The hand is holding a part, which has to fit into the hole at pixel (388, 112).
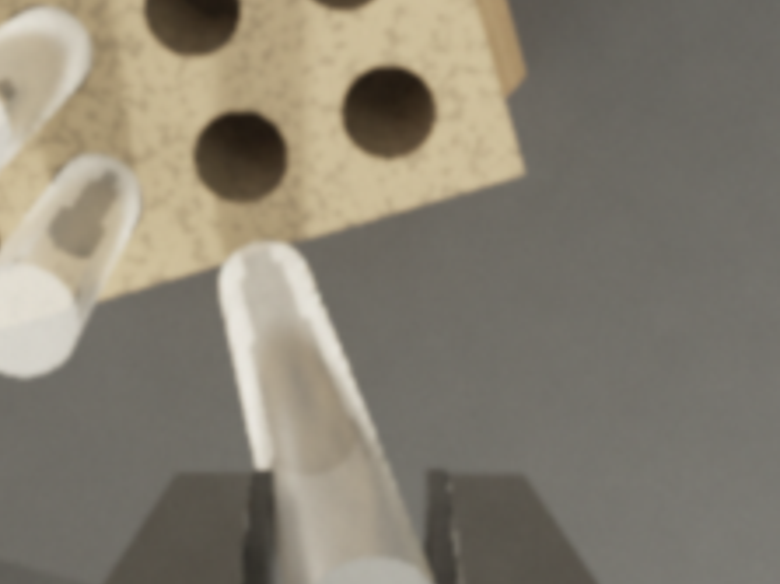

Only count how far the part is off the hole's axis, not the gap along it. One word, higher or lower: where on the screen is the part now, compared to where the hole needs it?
lower
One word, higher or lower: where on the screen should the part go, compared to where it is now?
higher
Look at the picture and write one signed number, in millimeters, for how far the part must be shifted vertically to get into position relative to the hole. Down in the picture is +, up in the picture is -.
-21.4 mm
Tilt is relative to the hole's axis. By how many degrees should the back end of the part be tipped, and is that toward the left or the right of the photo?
8°, toward the left.
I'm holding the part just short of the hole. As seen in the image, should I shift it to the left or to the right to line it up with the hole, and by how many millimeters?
To the right, 15.5 mm
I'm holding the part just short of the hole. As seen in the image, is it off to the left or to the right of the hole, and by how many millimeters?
To the left, 15.5 mm
